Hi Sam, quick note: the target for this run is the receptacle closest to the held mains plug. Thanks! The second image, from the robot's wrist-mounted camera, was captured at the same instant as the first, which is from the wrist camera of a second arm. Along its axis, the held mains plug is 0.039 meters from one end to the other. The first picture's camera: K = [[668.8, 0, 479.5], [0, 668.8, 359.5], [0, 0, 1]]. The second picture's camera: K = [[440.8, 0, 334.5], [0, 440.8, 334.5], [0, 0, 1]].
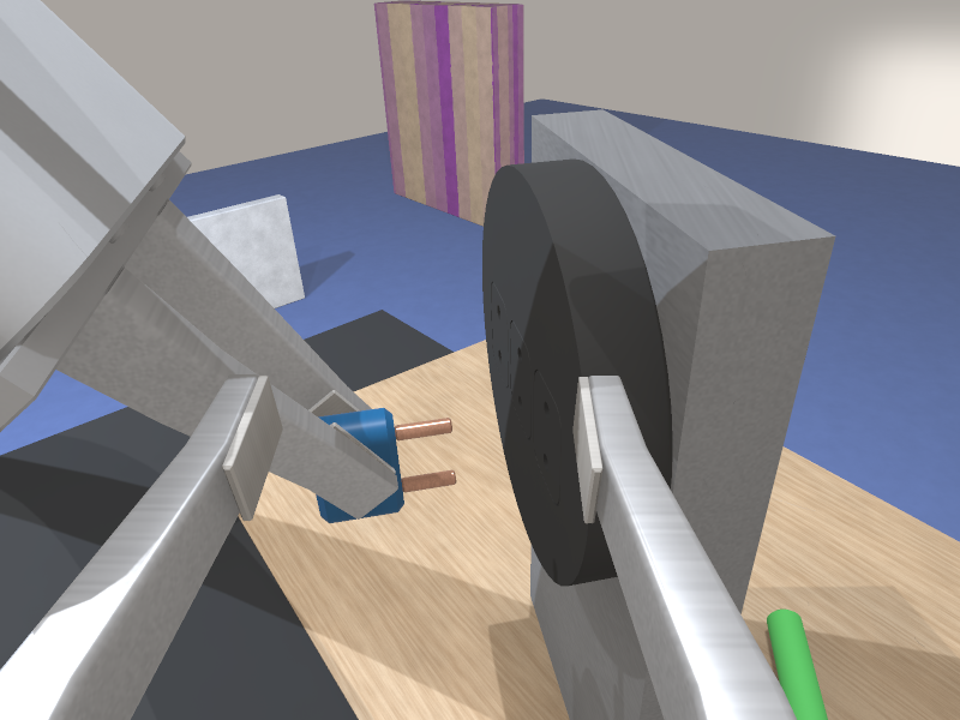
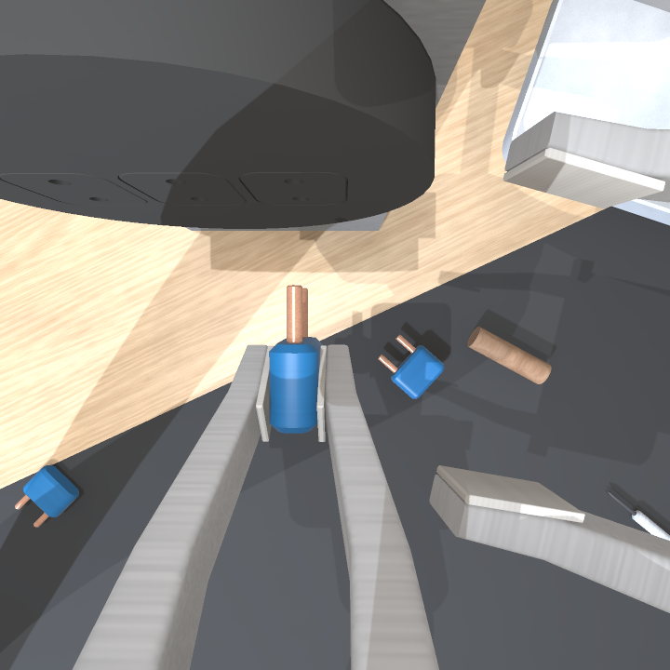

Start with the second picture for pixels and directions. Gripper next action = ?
It's lined up and straight, so push it straight in.
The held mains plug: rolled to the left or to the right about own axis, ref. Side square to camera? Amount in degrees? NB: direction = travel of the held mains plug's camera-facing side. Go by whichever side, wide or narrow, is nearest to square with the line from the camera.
left, 6°
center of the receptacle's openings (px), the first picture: (546, 437)
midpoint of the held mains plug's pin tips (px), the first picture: (453, 451)
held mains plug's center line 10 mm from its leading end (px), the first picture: (418, 456)
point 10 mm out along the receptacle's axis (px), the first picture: (513, 442)
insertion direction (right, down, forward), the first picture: [0.98, -0.13, 0.14]
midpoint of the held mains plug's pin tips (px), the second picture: (298, 286)
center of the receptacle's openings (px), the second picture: (297, 190)
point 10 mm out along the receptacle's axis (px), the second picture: (297, 226)
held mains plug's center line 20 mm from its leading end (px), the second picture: (298, 354)
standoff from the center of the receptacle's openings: 27.5 mm
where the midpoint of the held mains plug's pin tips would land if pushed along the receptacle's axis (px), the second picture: (297, 190)
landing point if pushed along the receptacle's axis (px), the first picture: (546, 437)
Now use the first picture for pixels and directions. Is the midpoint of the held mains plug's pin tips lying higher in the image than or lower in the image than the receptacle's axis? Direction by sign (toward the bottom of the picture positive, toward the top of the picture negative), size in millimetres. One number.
0.0
